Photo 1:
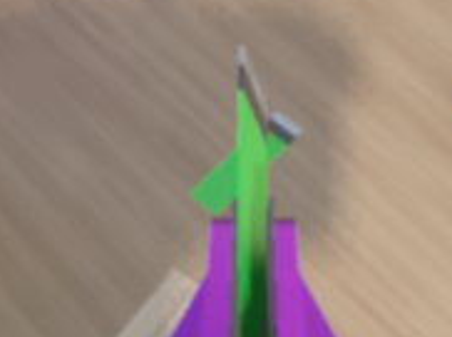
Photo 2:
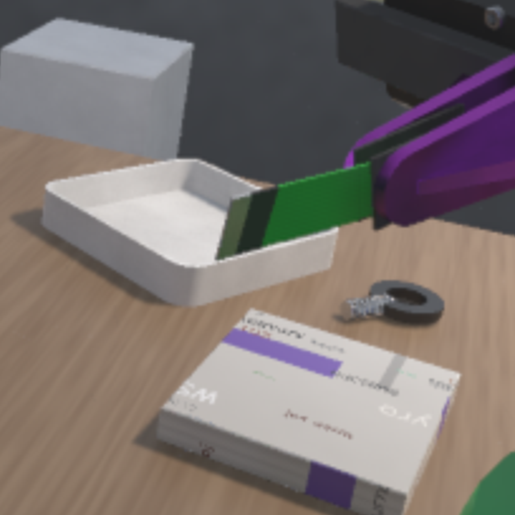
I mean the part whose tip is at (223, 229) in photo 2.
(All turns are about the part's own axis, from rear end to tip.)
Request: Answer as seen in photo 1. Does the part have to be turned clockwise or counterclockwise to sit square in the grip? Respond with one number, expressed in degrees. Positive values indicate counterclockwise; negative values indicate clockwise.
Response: -16

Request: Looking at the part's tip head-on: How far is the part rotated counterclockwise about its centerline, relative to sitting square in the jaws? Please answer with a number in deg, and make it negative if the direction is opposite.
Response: -16
